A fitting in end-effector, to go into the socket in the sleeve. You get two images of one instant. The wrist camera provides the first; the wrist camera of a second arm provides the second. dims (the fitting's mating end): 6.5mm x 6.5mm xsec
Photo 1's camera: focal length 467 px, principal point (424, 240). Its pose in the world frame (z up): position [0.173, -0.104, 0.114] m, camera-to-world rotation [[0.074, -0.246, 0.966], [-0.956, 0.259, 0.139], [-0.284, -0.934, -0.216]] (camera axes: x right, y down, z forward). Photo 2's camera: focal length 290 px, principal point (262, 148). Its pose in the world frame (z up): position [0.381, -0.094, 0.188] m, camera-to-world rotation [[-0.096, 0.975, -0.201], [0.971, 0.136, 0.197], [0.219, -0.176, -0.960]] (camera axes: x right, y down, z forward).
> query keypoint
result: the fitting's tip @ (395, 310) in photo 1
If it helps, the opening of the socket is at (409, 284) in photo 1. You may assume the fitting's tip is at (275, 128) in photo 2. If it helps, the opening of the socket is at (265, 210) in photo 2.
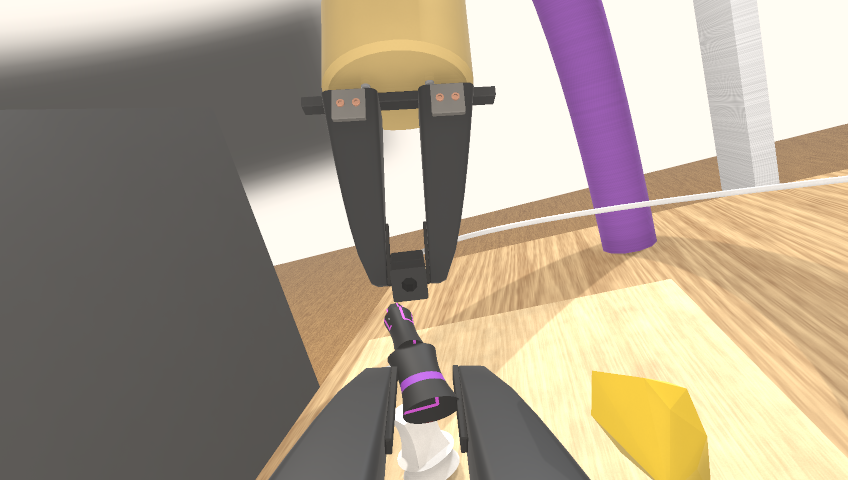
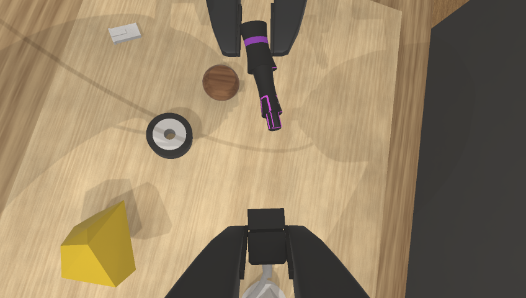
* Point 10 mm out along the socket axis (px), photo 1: (410, 294)

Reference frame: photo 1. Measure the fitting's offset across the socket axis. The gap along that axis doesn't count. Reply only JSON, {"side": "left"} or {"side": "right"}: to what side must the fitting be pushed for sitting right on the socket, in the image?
{"side": "right"}

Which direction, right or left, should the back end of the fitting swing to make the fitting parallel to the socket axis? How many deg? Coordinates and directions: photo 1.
9 degrees left

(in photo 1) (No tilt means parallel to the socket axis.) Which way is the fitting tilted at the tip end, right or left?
Left

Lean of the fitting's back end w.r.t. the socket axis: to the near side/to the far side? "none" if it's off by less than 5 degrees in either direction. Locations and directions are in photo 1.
none

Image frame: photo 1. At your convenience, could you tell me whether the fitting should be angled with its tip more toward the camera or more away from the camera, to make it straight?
Toward
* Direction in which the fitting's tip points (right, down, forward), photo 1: [-0.22, -0.29, 0.93]
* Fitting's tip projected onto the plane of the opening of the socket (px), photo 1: (394, 270)
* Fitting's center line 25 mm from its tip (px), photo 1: (406, 341)
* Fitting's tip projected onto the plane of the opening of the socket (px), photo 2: (279, 208)
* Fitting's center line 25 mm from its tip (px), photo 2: (265, 84)

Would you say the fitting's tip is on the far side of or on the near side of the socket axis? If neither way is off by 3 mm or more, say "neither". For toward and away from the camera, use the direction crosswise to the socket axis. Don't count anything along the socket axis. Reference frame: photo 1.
Near side

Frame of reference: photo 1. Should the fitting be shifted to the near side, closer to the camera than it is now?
No
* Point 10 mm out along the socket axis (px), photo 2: (264, 189)
